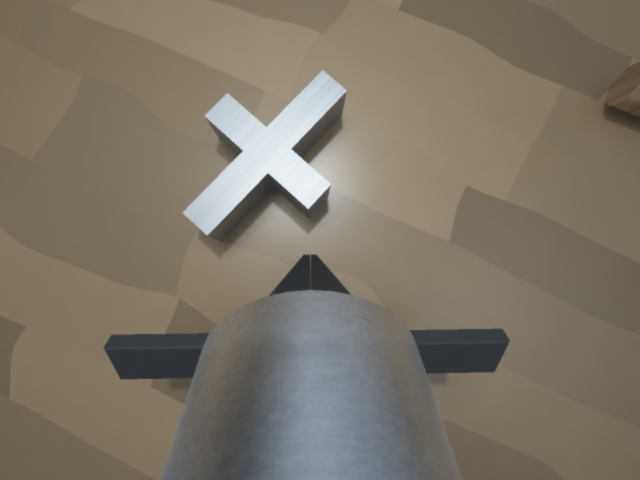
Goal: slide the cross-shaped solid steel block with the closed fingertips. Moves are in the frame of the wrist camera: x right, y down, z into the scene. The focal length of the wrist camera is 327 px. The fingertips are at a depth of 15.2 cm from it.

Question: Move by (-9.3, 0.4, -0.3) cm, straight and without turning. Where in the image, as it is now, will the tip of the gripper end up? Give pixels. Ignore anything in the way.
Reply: (105, 272)

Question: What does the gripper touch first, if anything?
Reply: Nothing

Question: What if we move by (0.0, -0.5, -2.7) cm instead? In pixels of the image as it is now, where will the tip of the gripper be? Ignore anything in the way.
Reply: (307, 256)

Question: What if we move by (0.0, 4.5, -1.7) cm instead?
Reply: (308, 375)
